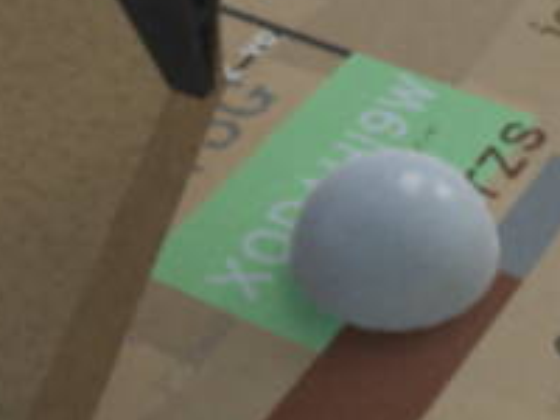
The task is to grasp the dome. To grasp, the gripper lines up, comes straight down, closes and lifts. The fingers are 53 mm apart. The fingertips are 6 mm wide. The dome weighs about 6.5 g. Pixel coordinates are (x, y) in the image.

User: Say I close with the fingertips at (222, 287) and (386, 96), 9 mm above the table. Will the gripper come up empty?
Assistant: Yes
